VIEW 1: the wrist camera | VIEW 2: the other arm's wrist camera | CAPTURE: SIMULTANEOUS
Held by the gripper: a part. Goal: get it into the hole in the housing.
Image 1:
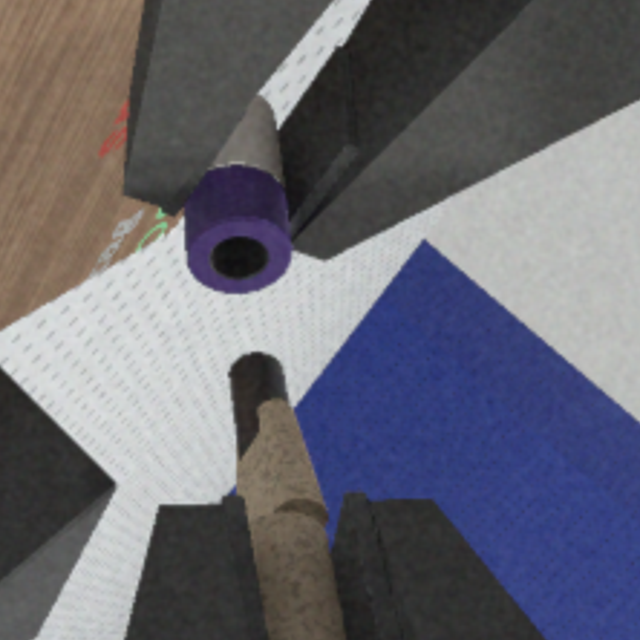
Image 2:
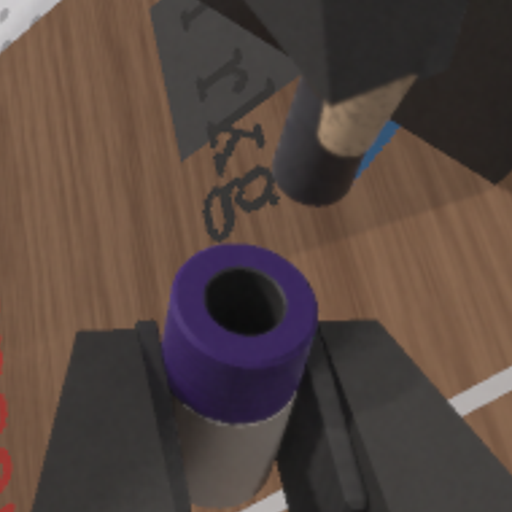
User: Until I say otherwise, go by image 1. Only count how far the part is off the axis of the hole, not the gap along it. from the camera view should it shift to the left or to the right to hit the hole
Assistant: to the left
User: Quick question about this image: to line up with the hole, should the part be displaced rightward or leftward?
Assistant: It should be displaced leftward.
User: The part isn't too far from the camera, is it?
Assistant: No, it isn't.
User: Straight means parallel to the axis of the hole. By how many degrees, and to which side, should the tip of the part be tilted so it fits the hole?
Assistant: 2° to the right
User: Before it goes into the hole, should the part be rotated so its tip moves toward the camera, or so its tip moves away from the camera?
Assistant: It should be rotated so its tip moves toward the camera.
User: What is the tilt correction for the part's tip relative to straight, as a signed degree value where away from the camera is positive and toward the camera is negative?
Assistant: -6°
